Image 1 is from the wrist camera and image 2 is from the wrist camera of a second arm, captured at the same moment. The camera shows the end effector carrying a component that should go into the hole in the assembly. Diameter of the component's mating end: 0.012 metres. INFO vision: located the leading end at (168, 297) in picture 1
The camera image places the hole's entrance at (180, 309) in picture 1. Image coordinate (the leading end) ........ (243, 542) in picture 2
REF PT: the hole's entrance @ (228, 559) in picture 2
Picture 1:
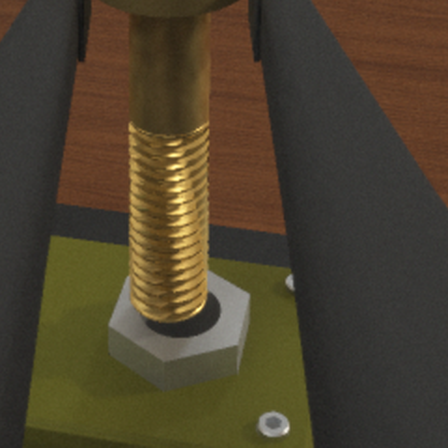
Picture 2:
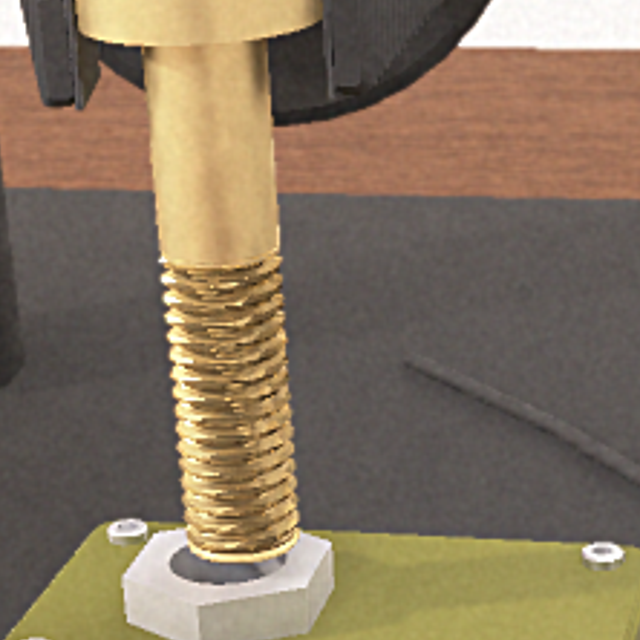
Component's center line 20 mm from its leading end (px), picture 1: (168, 182)
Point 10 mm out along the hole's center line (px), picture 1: (180, 253)
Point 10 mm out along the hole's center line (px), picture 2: (220, 470)
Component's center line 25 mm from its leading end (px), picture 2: (225, 309)
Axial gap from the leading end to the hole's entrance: 2.0 mm
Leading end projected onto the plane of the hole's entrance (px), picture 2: (245, 559)
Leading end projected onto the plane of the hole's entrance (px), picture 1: (168, 308)

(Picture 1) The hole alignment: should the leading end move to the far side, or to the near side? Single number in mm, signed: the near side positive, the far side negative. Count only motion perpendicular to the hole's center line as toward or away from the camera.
0.2

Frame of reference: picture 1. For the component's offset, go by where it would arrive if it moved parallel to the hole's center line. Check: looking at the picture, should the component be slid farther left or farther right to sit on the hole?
Farther right

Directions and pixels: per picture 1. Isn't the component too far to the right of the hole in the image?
No

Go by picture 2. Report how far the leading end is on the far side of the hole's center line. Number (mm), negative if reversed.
-0.4
